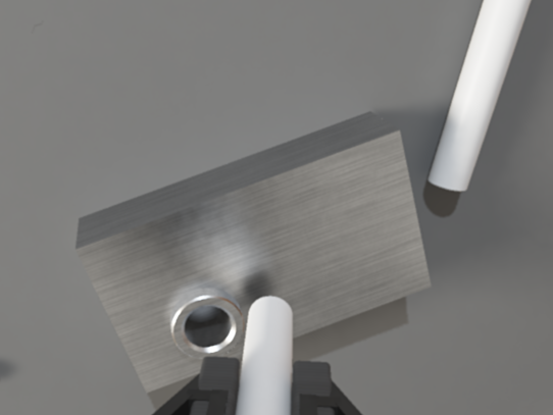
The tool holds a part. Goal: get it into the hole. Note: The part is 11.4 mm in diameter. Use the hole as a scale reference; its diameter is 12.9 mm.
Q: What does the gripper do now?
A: Swing the part's rear end 13° right and 5° away from the camera, pivoting on its leading end. Shift the part 16.6 mm left. Then push it straight in.
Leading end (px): [270, 315]
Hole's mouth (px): [208, 328]
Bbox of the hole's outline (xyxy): [184, 307, 232, 349]
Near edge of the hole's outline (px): [201, 309]
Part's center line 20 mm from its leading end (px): [267, 355]
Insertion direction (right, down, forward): [-0.18, -0.45, 0.87]
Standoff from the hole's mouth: 4.0 mm
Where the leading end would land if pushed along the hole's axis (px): [267, 308]
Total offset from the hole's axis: 16.6 mm
